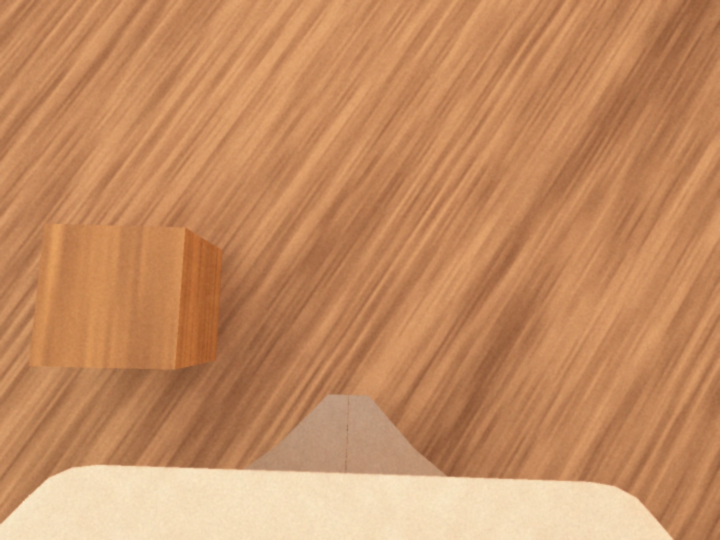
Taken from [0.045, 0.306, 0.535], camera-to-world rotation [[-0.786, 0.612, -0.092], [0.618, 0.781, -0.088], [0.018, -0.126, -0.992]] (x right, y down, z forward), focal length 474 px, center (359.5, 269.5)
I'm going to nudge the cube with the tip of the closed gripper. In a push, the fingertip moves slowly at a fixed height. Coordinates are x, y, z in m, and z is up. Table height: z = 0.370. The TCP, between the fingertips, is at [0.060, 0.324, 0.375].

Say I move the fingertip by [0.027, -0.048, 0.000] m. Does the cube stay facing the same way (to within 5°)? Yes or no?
No

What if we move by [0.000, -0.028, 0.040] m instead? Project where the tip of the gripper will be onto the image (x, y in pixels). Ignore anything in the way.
[277, 331]

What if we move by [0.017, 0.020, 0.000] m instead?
[346, 483]
